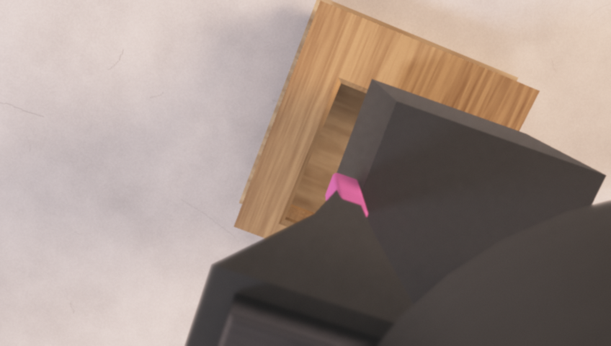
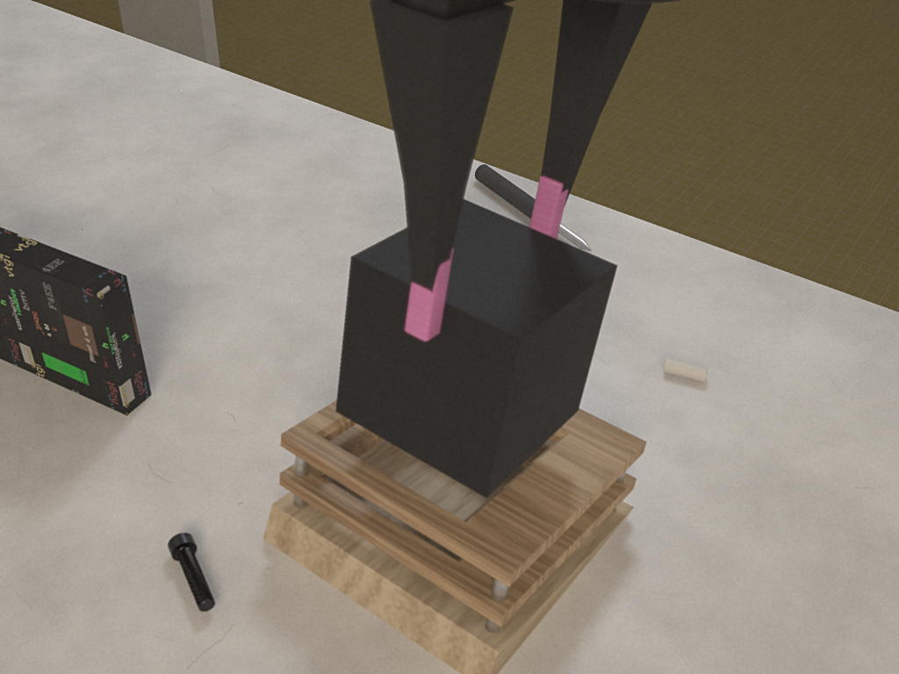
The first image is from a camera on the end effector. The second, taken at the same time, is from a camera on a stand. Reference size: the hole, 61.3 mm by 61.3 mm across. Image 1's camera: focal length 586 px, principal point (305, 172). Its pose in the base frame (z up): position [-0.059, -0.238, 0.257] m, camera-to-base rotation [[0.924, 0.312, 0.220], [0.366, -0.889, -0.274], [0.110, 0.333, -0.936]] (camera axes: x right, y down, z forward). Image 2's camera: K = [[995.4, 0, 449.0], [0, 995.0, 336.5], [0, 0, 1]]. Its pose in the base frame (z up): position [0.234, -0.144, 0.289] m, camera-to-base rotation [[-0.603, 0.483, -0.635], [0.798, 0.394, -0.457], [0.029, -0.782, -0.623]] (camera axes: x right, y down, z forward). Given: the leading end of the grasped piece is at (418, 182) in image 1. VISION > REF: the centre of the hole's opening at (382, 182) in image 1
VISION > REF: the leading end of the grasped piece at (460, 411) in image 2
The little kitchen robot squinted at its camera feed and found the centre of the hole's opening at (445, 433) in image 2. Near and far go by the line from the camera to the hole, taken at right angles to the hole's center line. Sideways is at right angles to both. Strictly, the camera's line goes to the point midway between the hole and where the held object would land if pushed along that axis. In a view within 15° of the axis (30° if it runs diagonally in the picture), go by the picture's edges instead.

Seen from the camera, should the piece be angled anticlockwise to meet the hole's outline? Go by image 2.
No
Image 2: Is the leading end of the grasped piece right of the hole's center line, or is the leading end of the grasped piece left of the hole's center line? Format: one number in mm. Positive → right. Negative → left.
4.1
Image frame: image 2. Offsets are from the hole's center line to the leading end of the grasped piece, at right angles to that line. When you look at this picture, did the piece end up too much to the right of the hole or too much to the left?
right
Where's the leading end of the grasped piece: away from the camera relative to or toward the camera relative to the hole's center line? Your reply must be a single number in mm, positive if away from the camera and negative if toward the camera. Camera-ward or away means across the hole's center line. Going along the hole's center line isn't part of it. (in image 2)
-12.1
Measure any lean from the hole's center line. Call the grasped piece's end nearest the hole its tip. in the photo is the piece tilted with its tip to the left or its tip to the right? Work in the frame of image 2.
left
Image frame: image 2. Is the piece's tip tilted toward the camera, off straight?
No.
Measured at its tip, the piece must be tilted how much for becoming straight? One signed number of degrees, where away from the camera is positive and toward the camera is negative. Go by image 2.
-2°
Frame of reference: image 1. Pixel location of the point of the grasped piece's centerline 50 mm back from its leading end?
(450, 228)
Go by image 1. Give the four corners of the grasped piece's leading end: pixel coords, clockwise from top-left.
(371, 78), (525, 133), (461, 277), (315, 229)
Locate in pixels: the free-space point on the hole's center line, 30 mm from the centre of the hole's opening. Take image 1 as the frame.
(390, 207)
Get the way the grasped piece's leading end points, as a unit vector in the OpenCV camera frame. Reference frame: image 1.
[0.00, -0.25, 0.97]
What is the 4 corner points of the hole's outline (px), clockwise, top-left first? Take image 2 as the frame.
(324, 433), (429, 365), (561, 433), (464, 516)
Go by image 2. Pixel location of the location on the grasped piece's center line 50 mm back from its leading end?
(483, 286)
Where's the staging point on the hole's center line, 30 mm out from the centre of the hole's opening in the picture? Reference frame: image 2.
(455, 364)
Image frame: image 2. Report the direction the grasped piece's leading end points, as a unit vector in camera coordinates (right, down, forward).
[-0.14, 0.82, 0.55]
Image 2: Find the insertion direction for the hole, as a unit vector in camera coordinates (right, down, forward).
[-0.11, 0.84, 0.53]
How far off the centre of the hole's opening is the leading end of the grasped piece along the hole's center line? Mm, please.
19.3 mm
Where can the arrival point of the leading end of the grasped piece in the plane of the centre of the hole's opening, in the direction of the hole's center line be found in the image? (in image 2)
(453, 455)
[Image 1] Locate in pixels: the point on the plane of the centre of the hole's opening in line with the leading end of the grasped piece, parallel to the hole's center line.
(410, 167)
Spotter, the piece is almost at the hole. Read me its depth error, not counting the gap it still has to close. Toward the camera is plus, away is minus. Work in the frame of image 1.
+0.8 mm
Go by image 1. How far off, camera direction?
0.8 mm too close to the camera.
